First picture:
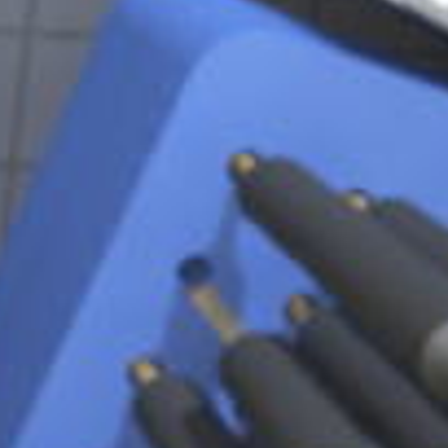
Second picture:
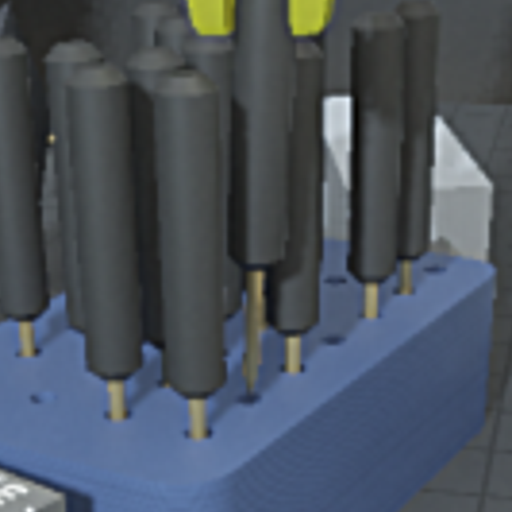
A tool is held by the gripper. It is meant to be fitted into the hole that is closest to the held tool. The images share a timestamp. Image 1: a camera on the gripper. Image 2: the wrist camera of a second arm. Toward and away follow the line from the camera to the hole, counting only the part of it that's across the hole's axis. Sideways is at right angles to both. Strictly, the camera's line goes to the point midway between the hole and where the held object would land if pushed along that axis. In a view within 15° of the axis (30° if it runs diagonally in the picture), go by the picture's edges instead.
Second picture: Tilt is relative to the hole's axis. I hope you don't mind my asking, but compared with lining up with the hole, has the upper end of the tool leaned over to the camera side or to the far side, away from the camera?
Camera side

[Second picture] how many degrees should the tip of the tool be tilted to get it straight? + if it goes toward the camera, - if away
+2°

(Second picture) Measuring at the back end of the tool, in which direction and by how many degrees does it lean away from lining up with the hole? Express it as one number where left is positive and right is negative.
-3°

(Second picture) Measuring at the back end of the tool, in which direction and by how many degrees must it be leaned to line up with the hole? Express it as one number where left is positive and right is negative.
+3°

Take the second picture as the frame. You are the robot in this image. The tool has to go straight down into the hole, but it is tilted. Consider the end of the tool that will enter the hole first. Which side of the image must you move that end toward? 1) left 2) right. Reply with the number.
2

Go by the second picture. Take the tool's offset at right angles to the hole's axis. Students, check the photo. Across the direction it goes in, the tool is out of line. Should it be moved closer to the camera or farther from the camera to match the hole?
Closer

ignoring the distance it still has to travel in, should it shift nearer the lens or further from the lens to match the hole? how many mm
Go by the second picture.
nearer the lens, 1.5 mm

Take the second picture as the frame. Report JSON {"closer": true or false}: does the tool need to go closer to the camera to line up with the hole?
{"closer": true}
